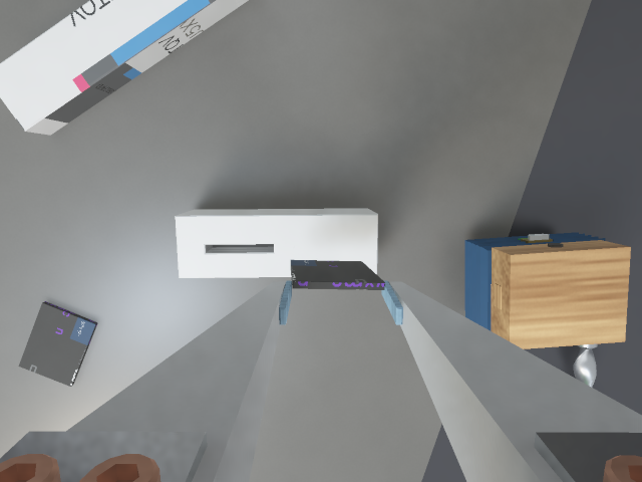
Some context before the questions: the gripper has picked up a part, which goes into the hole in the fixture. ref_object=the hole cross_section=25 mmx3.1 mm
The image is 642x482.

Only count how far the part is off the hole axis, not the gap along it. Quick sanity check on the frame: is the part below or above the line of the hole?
Below
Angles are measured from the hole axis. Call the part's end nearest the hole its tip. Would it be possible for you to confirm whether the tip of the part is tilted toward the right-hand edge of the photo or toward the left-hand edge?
It is tilted toward the left-hand edge.
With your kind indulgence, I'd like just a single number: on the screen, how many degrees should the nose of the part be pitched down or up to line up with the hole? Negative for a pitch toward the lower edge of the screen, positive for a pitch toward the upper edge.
+2°
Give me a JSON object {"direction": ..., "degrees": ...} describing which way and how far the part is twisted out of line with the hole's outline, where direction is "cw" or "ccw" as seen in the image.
{"direction": "cw", "degrees": 2}
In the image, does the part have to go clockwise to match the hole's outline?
No.
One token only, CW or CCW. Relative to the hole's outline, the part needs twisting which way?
CCW
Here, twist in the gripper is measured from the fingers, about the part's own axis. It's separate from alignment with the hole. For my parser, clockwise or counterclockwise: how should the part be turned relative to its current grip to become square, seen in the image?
counterclockwise
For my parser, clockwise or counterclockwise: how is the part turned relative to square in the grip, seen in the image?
clockwise
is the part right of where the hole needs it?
yes
